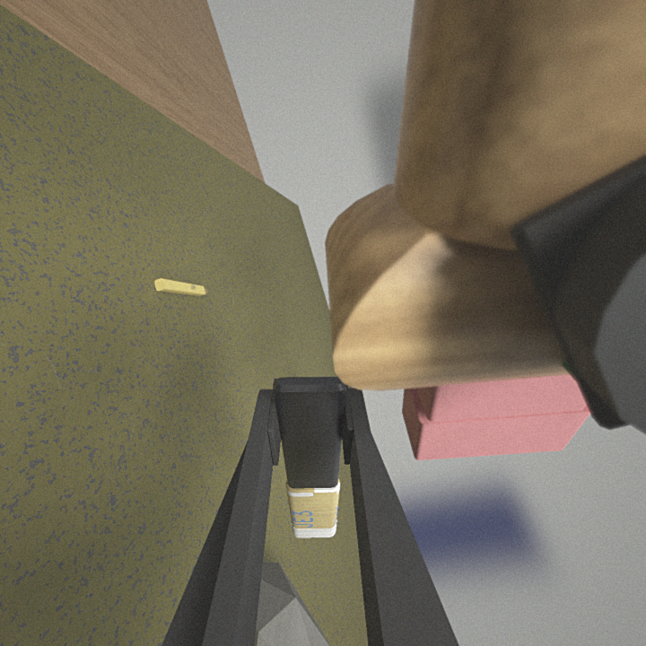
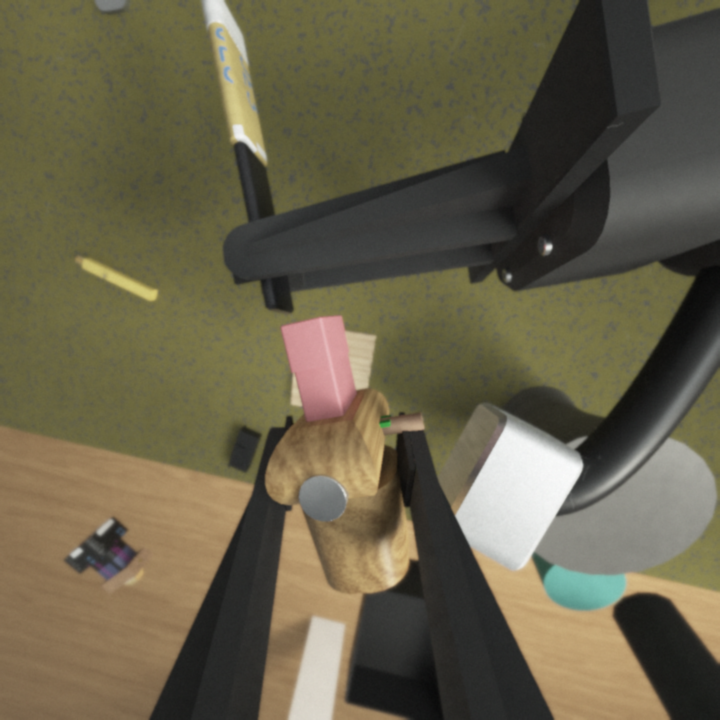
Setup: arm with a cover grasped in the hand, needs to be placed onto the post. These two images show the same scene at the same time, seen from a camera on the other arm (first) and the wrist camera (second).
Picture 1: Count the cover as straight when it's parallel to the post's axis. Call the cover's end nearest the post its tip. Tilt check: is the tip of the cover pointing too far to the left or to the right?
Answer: right
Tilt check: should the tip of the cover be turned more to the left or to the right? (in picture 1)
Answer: left
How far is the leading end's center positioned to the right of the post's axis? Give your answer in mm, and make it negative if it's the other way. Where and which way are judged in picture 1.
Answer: 33.3
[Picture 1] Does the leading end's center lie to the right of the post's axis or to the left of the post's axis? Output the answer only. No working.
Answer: right
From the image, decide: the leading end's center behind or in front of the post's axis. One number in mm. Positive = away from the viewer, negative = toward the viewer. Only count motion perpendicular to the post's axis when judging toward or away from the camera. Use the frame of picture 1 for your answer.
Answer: -8.7
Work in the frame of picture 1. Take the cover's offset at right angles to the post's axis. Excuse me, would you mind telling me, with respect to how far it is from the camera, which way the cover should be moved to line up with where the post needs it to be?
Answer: Farther from the camera
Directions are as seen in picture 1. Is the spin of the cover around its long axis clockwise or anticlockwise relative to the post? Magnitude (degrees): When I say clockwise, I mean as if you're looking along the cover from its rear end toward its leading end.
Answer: 0 degrees
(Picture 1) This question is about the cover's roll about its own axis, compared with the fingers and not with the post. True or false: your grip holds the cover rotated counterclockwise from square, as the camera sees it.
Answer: True
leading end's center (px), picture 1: (475, 428)
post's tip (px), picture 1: (309, 380)
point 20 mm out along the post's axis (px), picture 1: (307, 314)
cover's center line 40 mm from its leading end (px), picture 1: (570, 176)
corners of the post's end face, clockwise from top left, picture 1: (278, 377), (341, 376), (342, 384), (277, 385)
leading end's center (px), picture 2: (314, 319)
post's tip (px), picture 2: (281, 311)
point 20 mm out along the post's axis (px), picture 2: (292, 369)
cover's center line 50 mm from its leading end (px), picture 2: (357, 506)
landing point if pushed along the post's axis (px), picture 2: (306, 282)
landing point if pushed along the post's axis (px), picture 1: (459, 456)
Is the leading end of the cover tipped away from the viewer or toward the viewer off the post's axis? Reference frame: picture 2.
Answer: toward
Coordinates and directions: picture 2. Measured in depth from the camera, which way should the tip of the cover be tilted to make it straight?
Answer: Away from the camera
